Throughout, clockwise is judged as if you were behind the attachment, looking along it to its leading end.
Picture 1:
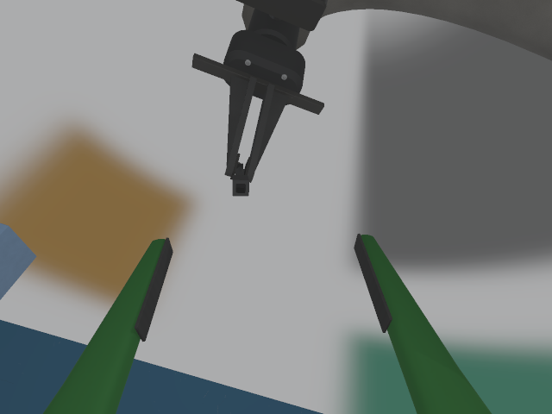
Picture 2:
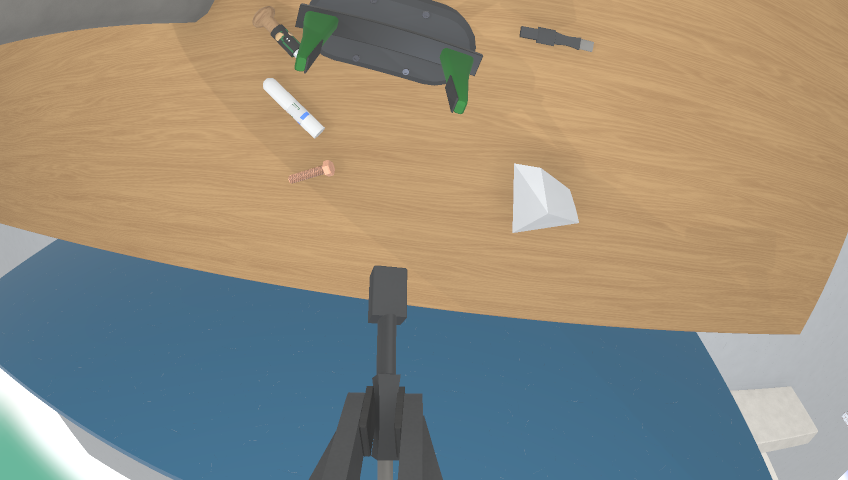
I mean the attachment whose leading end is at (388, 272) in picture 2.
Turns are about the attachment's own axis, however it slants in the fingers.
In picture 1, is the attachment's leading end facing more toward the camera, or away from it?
toward
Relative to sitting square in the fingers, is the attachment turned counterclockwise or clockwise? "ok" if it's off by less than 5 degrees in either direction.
clockwise
